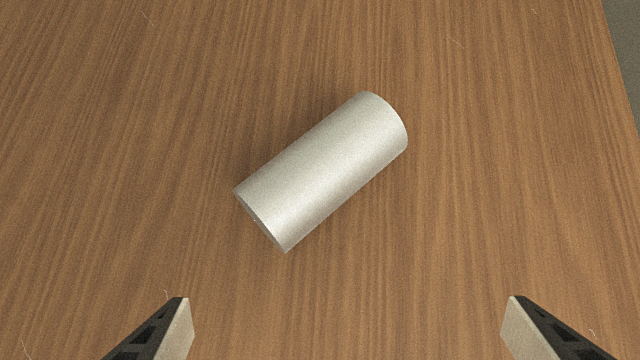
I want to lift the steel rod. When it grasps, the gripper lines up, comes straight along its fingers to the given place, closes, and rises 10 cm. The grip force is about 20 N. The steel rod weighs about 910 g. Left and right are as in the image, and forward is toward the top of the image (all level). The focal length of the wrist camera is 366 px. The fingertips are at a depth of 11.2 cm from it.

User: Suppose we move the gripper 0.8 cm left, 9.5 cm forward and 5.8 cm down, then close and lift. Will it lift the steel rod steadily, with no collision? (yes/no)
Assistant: no

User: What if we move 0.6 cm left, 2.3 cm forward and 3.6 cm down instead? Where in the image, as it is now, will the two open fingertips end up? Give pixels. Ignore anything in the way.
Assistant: (212, 260) and (438, 260)

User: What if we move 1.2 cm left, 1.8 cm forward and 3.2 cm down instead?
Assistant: (192, 272) and (427, 271)
